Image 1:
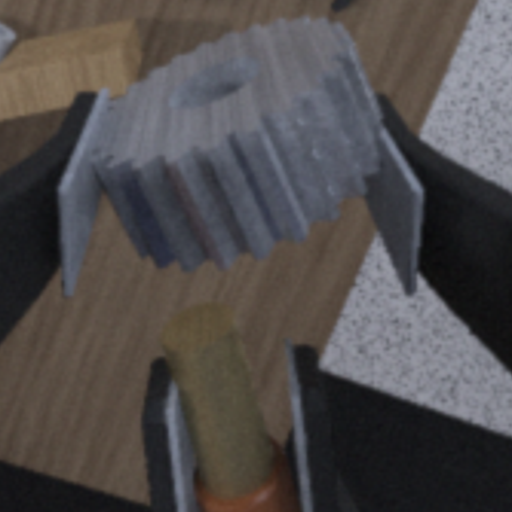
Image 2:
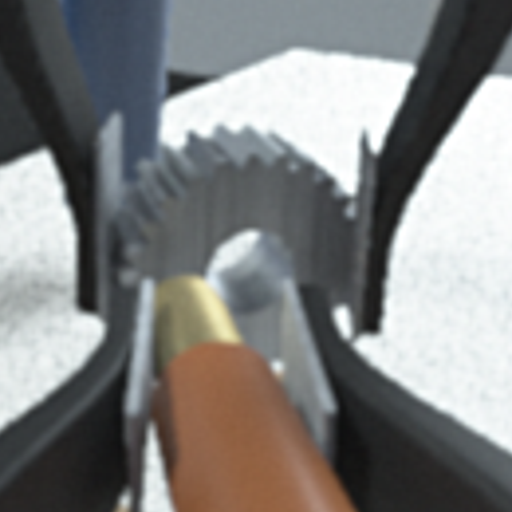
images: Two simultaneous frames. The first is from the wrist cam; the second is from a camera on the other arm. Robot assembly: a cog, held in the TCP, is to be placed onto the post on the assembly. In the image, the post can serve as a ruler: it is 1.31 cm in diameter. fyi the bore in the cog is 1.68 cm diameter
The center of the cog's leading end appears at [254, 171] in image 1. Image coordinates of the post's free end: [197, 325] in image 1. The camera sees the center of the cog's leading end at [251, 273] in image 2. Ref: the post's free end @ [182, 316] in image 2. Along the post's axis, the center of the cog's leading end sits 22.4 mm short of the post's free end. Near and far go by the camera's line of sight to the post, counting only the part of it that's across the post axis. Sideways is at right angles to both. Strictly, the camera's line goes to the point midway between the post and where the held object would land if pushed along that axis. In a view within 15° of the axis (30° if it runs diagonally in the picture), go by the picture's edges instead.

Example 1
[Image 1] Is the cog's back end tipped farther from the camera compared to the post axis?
No
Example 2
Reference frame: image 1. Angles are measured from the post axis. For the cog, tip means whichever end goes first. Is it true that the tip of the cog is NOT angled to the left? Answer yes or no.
yes
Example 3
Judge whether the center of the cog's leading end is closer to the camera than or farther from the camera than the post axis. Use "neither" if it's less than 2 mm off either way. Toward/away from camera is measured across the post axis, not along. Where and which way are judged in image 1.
neither
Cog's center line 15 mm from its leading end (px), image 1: [220, 95]
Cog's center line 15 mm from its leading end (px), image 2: [223, 238]
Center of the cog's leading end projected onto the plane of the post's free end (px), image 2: [284, 324]
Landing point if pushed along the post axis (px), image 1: [289, 293]
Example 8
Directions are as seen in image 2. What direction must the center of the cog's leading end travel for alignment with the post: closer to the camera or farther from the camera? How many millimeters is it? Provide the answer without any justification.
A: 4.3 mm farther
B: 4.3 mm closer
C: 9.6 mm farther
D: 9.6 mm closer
D
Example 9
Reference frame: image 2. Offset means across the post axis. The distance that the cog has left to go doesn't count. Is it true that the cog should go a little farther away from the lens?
No
